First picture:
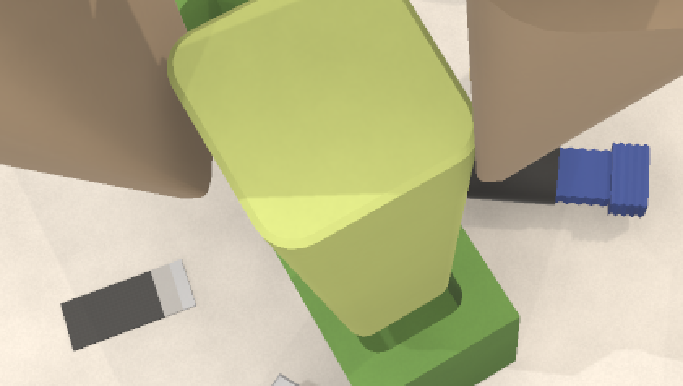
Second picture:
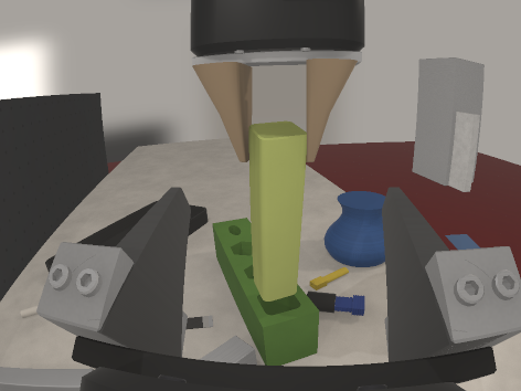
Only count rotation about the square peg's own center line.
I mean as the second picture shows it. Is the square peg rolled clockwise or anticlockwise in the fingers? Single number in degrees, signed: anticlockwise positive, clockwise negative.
28
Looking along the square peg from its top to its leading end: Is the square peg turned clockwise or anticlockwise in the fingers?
Anticlockwise
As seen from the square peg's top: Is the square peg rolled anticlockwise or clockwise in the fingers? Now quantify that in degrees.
Anticlockwise, 28°
